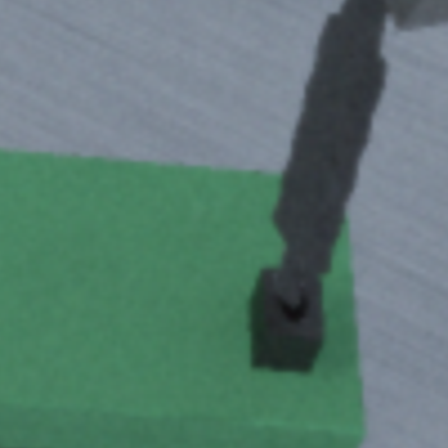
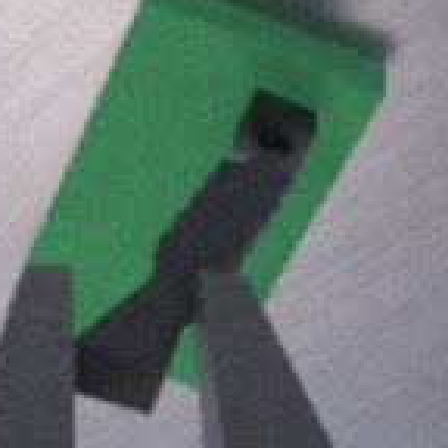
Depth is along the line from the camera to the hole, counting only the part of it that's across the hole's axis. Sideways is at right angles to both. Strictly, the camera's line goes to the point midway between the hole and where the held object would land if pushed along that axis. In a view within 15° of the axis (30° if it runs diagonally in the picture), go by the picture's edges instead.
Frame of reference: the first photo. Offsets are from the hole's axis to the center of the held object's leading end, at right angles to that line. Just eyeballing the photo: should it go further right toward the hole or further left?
It should go further right.
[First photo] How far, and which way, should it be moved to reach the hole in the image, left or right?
1.0 mm right
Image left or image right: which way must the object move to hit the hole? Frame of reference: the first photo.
Image right
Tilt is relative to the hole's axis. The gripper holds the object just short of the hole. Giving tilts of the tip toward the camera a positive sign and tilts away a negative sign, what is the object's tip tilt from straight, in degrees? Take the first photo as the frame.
+12°
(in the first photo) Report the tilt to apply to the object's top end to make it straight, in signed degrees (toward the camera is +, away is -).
+12°
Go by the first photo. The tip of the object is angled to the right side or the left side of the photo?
It is angled to the right side.
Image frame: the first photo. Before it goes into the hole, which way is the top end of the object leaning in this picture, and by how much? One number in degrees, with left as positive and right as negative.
5°
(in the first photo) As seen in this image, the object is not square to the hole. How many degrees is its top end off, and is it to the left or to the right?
5 degrees, to the left
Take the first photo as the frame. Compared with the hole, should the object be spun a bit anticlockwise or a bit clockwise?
clockwise
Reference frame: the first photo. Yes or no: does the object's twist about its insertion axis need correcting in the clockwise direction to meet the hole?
Yes
